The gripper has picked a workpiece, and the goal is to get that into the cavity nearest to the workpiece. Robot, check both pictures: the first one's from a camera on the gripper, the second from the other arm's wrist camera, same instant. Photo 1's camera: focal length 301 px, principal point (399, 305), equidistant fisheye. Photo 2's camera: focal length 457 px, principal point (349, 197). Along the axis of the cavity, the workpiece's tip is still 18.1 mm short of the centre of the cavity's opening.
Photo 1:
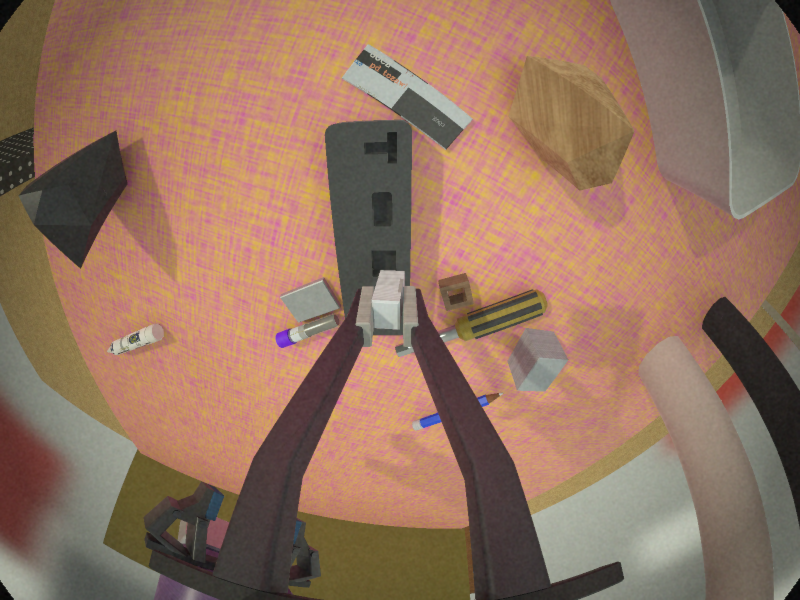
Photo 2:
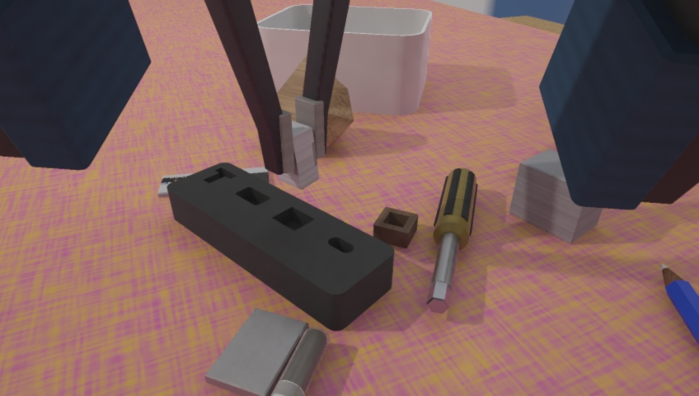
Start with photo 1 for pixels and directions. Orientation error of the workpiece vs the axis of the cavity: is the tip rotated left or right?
right

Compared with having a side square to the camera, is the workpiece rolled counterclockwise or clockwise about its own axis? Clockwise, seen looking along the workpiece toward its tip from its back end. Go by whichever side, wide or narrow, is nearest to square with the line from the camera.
counterclockwise
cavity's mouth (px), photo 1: (384, 263)
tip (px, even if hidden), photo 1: (392, 283)
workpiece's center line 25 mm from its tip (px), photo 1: (386, 314)
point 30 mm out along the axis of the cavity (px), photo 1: (381, 297)
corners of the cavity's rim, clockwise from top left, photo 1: (371, 250), (396, 250), (396, 276), (372, 276)
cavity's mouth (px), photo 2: (293, 218)
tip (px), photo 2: (299, 180)
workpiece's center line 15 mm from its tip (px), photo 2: (294, 151)
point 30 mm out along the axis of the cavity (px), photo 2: (289, 160)
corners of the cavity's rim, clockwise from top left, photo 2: (271, 217), (291, 206), (315, 219), (294, 231)
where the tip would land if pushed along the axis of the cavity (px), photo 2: (301, 214)
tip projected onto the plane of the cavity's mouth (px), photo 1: (393, 264)
